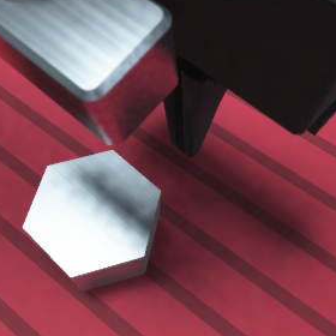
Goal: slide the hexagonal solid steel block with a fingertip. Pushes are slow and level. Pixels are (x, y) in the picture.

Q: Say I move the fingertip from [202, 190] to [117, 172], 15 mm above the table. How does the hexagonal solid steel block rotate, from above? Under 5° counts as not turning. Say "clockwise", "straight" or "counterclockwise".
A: counterclockwise
